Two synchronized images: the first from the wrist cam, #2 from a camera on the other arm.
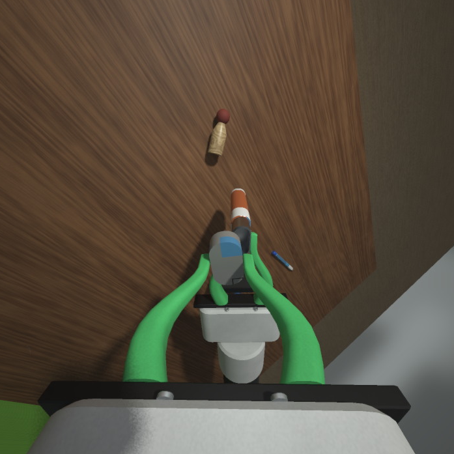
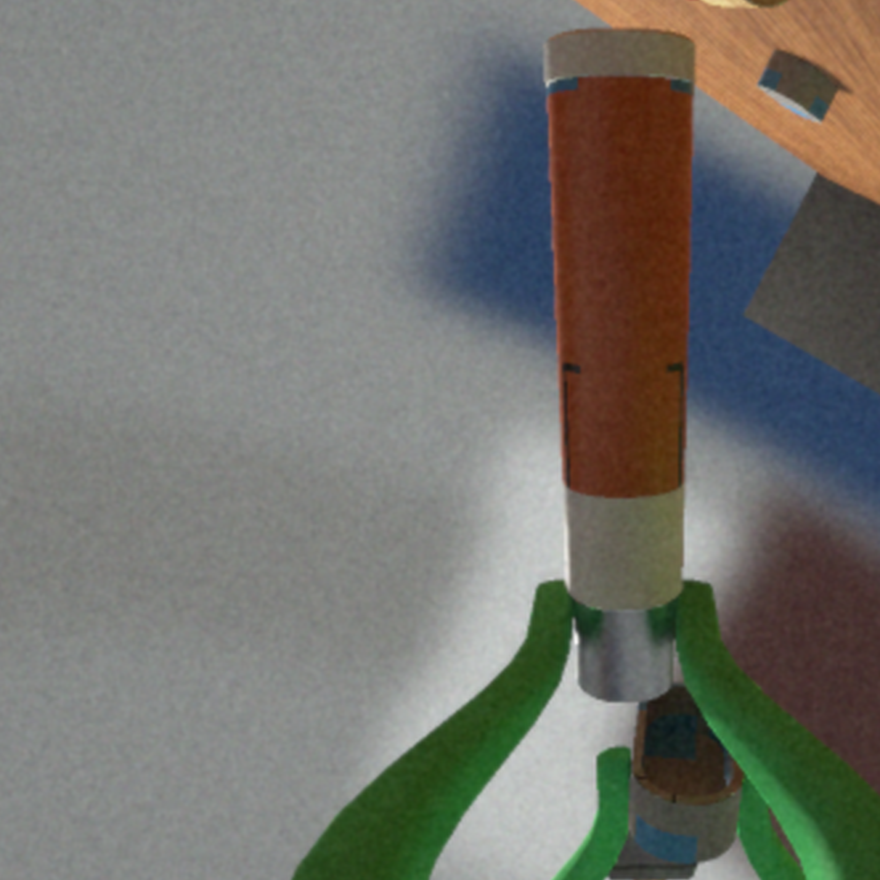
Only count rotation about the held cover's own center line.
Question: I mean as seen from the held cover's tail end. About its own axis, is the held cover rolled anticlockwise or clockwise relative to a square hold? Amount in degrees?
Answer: 6° anticlockwise
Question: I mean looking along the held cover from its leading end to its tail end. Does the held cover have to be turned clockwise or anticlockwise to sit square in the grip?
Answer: Anticlockwise
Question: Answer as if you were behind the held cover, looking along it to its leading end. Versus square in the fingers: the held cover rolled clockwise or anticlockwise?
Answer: Anticlockwise
